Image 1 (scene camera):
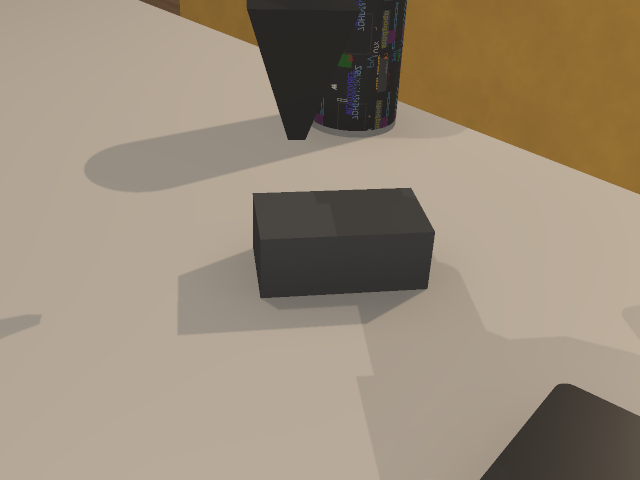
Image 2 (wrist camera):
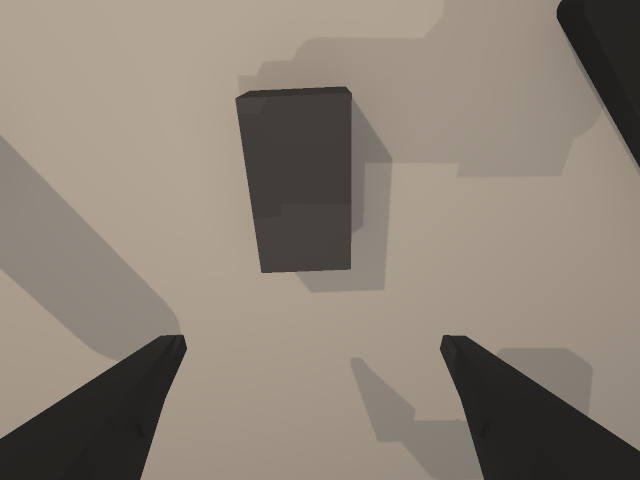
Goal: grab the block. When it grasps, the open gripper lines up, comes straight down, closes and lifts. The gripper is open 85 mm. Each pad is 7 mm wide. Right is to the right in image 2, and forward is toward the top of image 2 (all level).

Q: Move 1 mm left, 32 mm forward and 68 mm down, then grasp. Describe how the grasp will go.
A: It's held firmly, and lifts cleanly.
